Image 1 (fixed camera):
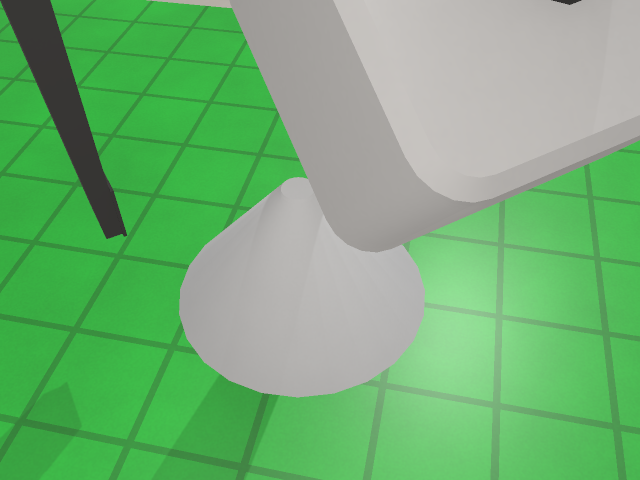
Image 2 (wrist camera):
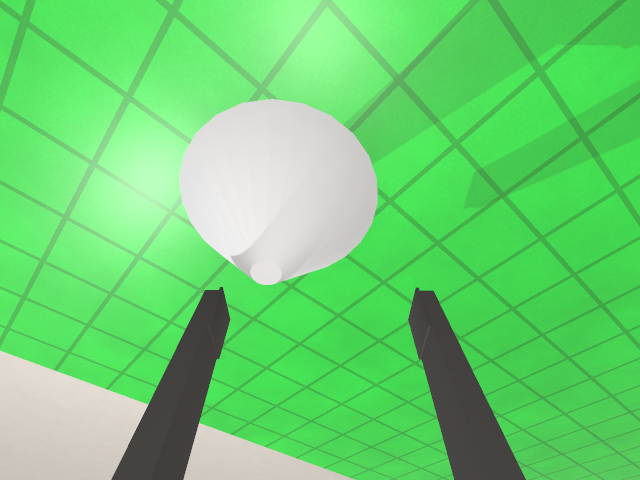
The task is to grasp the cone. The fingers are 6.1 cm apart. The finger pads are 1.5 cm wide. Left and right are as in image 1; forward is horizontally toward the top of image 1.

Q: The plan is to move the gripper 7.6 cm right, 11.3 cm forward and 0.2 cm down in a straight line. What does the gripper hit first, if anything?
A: Nothing
